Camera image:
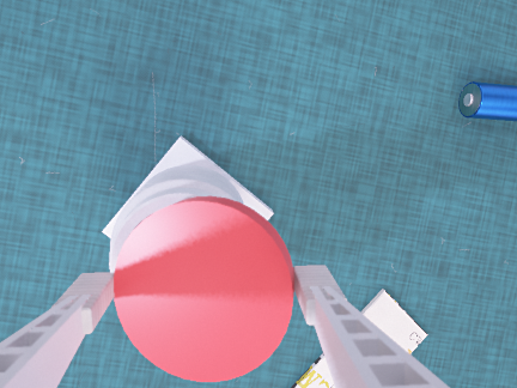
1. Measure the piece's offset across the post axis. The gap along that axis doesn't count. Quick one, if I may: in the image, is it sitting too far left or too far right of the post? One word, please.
right

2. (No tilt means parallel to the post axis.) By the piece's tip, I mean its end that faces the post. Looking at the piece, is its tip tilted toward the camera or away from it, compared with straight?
away

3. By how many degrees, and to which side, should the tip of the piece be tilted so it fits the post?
14° to the left

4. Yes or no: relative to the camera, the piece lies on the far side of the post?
Yes

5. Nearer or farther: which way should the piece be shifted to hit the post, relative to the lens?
Nearer
